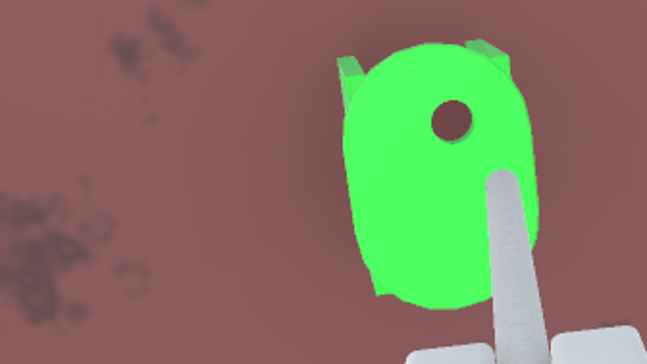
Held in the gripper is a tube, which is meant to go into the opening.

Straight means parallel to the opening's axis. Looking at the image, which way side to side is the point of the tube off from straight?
Right

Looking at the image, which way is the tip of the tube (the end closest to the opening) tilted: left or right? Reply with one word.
right

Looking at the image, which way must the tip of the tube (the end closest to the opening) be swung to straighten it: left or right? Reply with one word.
left

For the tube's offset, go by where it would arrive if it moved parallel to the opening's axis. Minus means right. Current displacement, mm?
-7 mm

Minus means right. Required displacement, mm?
7 mm

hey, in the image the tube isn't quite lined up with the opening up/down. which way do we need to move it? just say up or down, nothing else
up

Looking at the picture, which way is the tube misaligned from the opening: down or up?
Down
